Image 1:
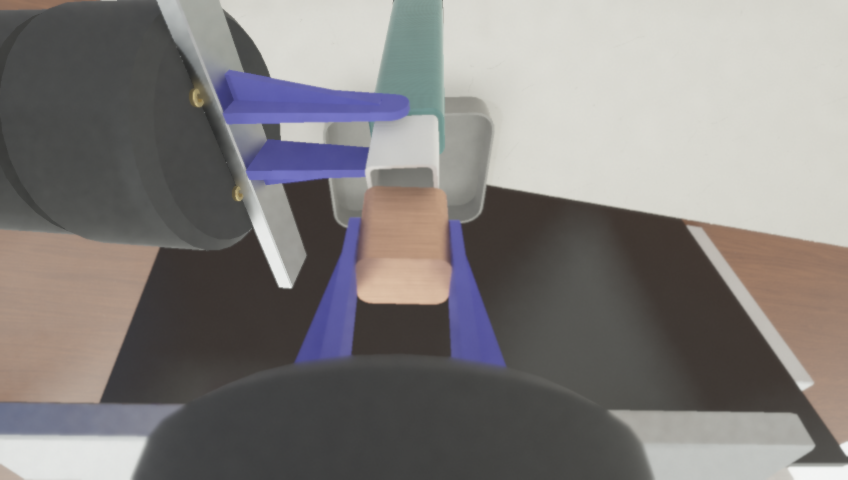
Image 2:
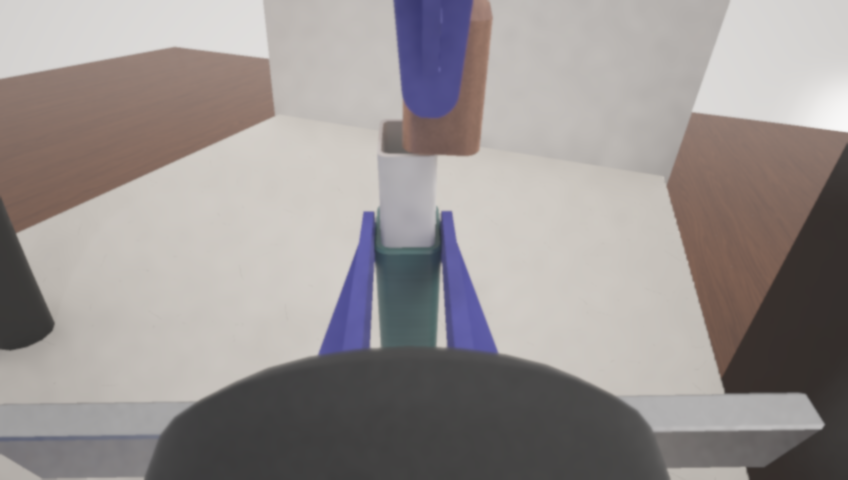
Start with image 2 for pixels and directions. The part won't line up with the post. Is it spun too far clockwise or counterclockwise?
It's spun 6° too far clockwise.
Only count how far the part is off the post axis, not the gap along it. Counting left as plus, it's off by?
-8 mm
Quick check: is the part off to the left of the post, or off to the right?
It's off to the right.
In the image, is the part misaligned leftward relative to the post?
No
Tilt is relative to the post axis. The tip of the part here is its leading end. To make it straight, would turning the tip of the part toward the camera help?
No
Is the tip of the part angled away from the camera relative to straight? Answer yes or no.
no
